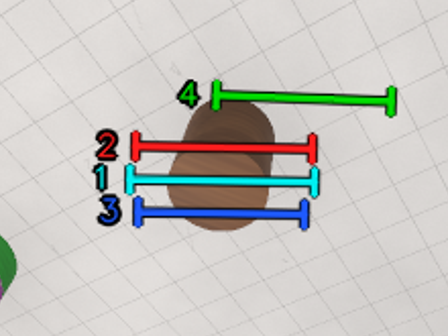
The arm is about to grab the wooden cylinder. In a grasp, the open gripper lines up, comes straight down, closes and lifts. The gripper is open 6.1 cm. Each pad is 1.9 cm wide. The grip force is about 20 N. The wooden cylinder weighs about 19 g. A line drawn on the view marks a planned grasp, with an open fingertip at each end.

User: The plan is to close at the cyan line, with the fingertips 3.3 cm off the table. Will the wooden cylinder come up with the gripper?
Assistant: Yes
